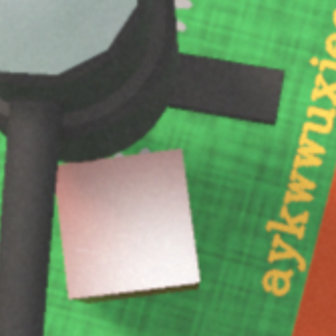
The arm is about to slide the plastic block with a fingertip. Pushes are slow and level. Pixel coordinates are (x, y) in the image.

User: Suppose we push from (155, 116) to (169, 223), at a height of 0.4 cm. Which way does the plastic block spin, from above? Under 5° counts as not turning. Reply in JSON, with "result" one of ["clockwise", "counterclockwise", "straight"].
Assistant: {"result": "clockwise"}
